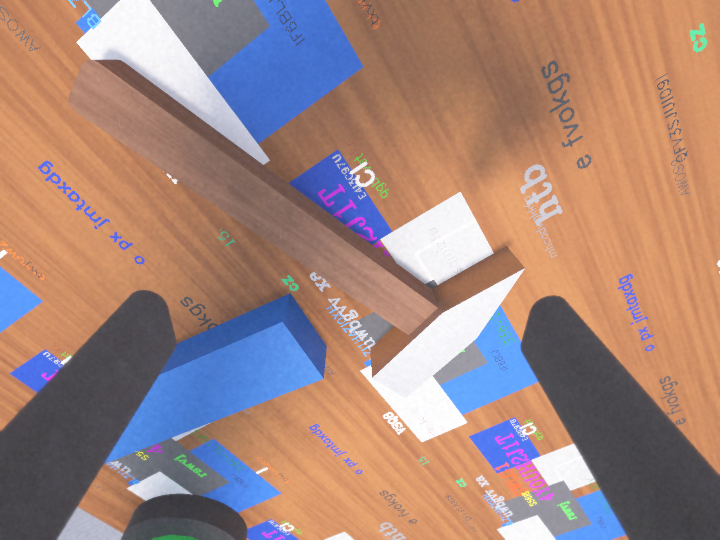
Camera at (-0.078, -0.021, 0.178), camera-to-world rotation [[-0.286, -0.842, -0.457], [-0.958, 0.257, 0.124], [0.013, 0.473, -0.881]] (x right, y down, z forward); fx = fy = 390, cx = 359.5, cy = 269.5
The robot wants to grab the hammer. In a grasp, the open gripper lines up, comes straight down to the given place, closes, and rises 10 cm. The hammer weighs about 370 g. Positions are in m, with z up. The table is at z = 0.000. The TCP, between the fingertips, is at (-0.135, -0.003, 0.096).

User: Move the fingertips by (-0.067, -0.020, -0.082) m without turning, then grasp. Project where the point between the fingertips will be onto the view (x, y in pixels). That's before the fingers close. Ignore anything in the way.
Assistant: (427, 320)

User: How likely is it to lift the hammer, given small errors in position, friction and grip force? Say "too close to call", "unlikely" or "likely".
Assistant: likely

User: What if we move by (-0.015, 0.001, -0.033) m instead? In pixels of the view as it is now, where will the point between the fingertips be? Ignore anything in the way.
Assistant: (361, 299)

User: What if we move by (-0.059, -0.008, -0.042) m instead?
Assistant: (410, 369)

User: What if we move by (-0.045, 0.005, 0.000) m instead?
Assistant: (378, 438)

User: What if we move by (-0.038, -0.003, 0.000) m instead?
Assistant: (396, 417)

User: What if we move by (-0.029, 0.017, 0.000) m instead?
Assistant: (325, 410)

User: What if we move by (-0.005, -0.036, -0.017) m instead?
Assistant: (474, 272)

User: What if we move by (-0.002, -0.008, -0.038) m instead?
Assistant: (374, 256)
